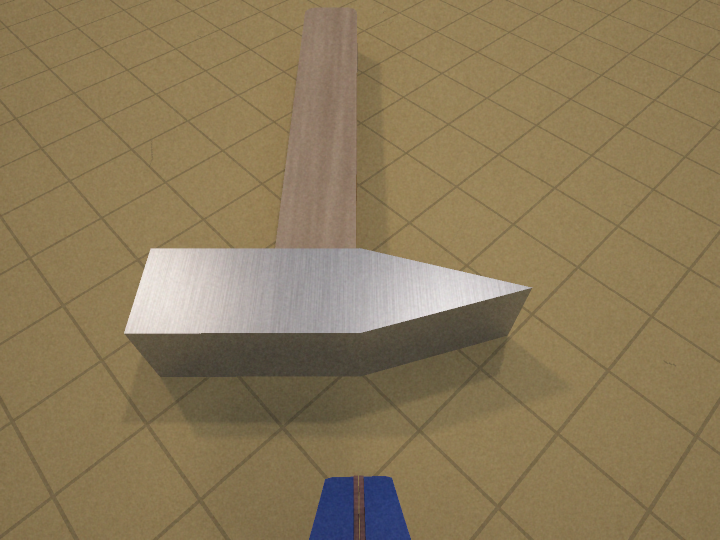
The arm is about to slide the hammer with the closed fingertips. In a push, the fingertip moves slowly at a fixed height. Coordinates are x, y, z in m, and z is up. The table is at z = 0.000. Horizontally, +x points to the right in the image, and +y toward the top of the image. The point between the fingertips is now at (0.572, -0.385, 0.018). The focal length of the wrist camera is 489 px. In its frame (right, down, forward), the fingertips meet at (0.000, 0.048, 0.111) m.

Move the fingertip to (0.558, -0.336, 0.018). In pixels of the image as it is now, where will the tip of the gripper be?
(310, 299)

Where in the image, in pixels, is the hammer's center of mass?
(304, 292)

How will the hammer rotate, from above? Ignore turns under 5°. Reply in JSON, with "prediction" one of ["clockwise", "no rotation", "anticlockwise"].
{"prediction": "no rotation"}

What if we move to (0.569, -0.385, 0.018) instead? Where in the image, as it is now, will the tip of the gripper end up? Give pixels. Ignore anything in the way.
(344, 483)

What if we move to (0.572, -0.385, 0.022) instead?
(358, 478)

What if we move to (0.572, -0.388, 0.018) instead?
(358, 498)

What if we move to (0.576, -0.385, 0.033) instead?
(378, 466)
